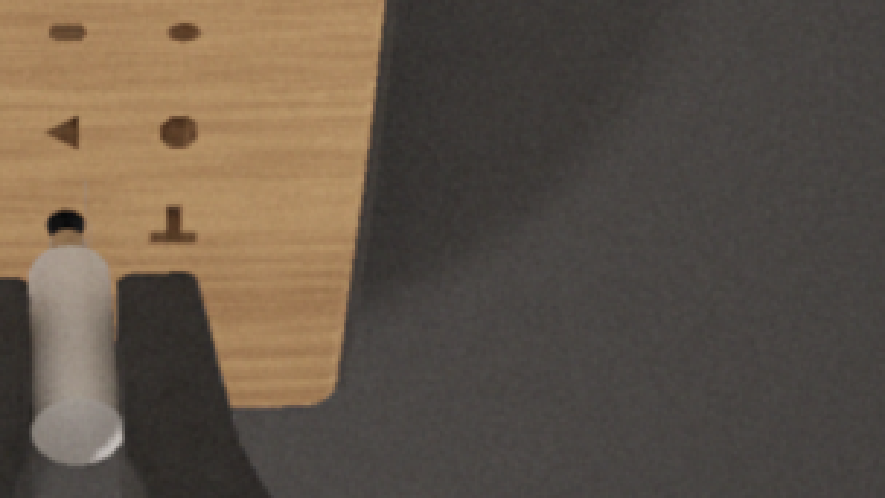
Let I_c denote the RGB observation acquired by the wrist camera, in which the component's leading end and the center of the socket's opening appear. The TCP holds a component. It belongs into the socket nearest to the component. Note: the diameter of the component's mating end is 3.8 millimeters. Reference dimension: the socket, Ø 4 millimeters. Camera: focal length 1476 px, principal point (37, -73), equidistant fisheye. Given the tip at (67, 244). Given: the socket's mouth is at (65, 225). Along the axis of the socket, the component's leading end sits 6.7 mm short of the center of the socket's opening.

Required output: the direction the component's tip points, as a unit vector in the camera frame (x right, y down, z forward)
[-0.02, -0.39, 0.92]
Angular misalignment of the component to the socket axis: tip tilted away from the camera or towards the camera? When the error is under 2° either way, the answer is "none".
none
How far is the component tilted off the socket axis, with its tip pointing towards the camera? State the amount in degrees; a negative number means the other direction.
0
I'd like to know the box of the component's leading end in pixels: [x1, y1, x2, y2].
[48, 229, 86, 260]
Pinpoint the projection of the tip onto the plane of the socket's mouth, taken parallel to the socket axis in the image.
(66, 207)
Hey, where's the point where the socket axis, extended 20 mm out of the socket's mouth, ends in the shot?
(68, 346)
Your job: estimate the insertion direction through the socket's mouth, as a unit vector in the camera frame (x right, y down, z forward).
[0.00, -0.39, 0.92]
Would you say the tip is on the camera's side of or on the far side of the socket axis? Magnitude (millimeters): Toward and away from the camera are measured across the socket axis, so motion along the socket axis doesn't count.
2 mm to the camera's side
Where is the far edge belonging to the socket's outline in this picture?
(66, 240)
